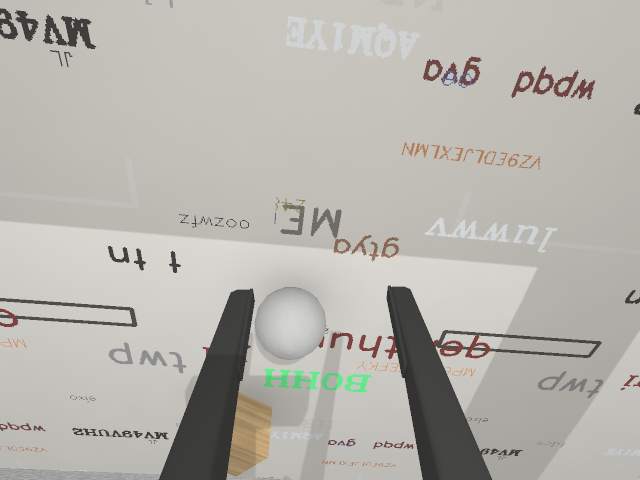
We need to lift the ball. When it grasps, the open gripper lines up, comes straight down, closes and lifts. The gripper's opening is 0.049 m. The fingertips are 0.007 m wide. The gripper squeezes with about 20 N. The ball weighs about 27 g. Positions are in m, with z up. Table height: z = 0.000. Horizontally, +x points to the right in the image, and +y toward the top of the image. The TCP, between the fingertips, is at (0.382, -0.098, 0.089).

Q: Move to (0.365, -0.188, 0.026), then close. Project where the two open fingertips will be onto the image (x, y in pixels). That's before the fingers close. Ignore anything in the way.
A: (250, 329) and (330, 327)

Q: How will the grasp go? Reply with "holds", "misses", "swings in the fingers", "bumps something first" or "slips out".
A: holds
